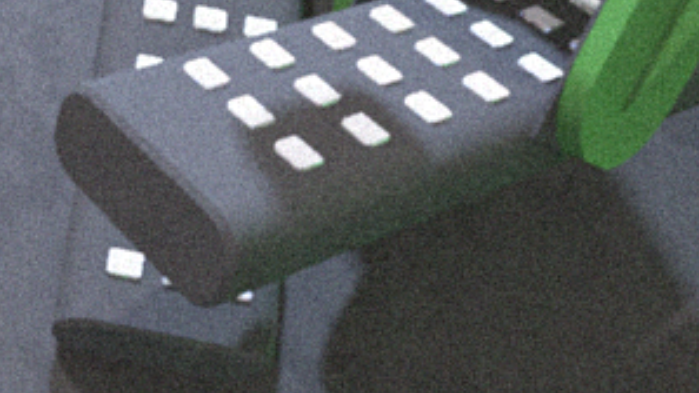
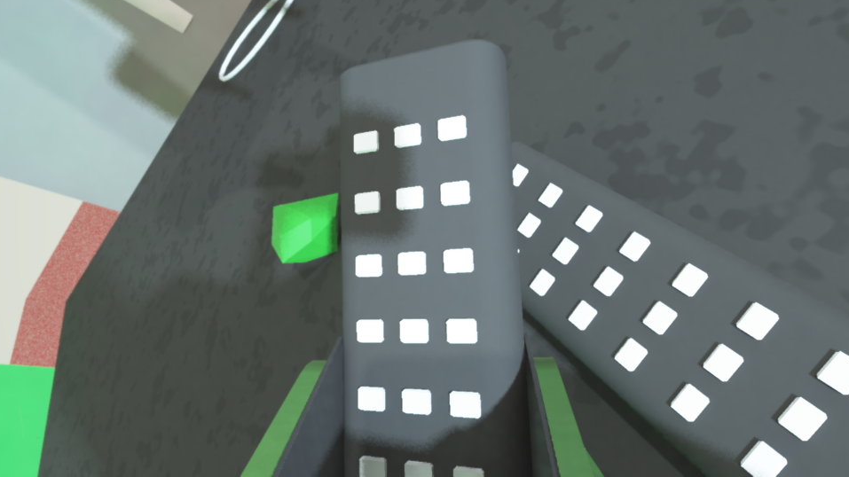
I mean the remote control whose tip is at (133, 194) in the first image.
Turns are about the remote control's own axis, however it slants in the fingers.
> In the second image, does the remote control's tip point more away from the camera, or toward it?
Away

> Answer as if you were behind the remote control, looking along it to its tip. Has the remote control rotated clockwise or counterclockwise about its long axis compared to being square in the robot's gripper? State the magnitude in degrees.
15.1 deg counterclockwise

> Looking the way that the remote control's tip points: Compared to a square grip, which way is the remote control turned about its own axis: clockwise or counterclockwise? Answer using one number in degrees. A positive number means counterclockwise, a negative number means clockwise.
+15.1
